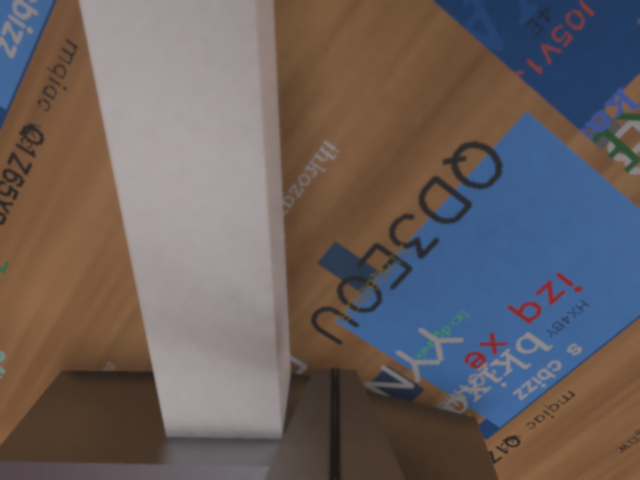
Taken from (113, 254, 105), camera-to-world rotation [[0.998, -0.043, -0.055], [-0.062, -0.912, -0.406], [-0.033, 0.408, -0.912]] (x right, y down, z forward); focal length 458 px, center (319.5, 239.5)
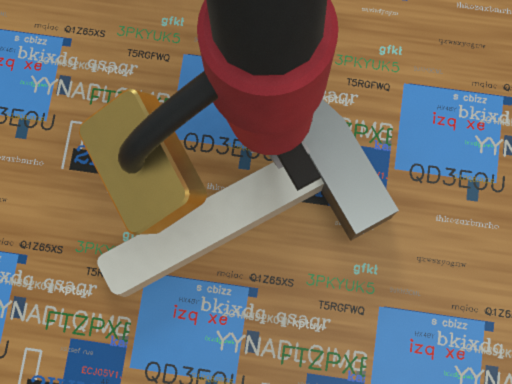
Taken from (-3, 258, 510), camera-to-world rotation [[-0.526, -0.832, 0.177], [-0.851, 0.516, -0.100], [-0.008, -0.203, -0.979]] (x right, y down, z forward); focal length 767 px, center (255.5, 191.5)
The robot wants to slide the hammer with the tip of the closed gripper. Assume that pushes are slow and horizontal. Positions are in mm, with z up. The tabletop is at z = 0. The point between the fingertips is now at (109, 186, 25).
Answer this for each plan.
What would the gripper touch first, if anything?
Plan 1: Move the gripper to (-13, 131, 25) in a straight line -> The hammer
